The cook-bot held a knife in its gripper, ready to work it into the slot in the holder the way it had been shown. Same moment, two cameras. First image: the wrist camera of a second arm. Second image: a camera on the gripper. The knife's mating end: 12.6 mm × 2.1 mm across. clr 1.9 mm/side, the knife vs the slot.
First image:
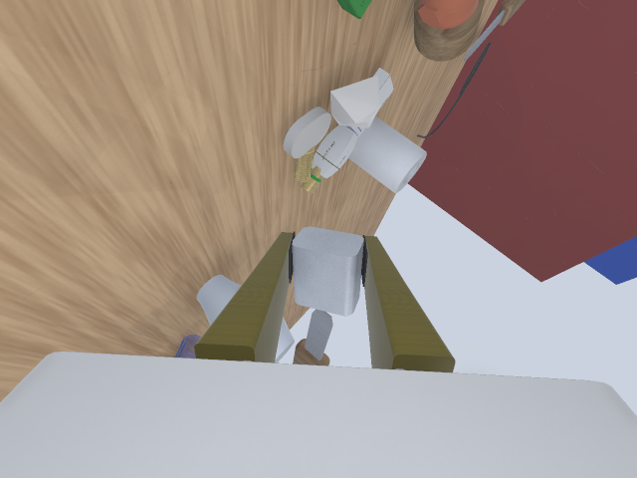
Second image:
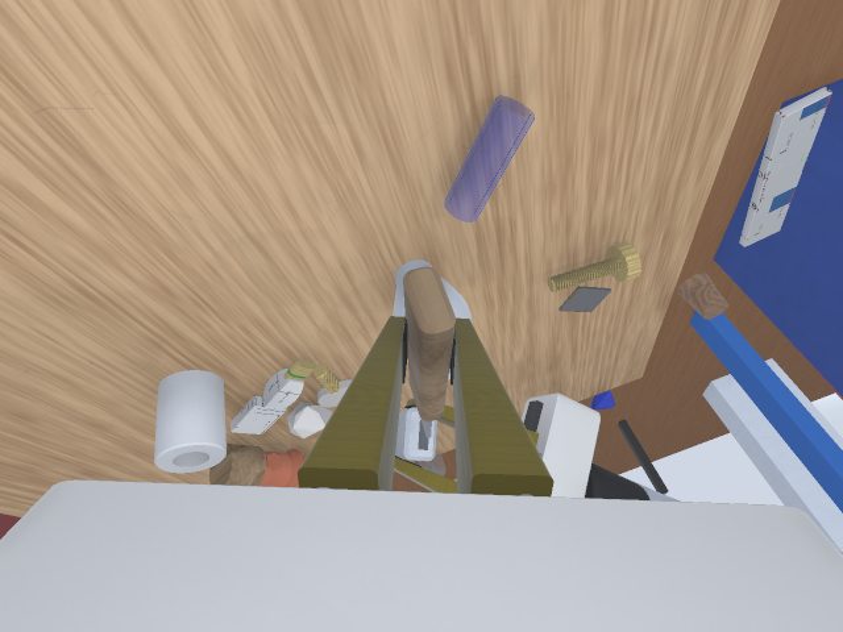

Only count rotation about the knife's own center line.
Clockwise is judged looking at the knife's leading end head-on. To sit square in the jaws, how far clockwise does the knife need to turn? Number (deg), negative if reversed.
-19
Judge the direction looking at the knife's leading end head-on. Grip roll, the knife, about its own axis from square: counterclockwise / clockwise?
Clockwise
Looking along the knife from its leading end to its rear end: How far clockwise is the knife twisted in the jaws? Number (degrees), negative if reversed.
19
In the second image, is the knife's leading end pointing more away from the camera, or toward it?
Away
